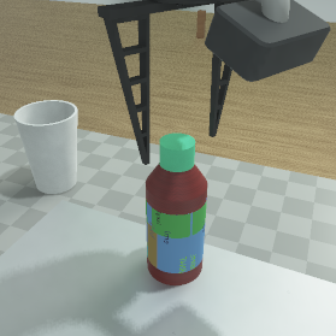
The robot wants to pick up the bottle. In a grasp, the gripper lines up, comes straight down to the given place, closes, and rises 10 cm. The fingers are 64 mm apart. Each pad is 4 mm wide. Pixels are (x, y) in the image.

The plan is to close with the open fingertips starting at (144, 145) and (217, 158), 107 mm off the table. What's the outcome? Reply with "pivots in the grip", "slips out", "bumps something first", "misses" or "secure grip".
misses
